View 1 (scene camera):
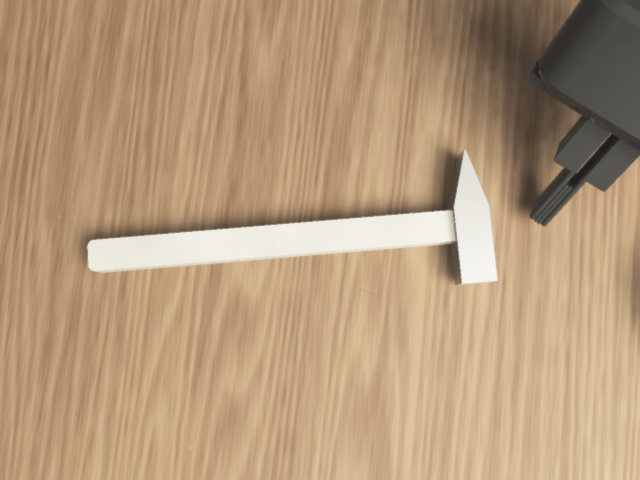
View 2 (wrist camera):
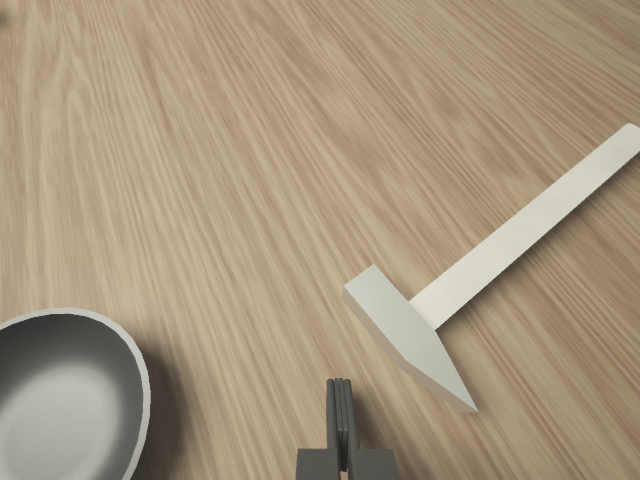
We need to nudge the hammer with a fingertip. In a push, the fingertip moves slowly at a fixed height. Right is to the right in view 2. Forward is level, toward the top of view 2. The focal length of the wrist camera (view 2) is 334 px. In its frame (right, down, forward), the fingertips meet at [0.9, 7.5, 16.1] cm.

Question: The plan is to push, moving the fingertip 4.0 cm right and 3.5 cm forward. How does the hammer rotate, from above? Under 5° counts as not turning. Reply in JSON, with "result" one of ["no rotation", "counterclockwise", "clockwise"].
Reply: {"result": "no rotation"}
